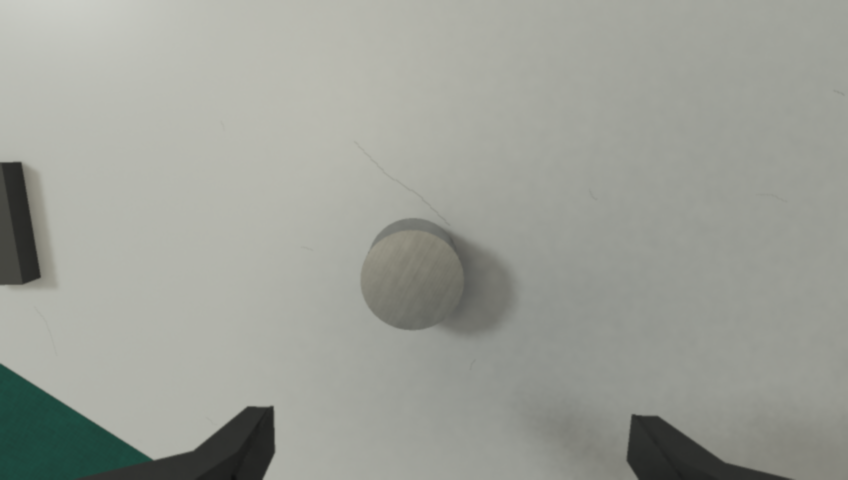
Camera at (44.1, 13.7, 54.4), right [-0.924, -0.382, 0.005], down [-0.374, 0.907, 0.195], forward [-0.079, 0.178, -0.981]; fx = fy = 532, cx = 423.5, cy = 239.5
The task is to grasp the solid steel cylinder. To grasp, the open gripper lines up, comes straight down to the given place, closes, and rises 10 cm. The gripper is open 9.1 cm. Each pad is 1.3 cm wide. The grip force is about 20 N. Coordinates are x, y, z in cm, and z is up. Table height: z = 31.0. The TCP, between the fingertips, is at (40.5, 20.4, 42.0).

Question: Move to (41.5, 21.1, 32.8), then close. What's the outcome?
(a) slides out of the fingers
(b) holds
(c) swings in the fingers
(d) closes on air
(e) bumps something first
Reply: a
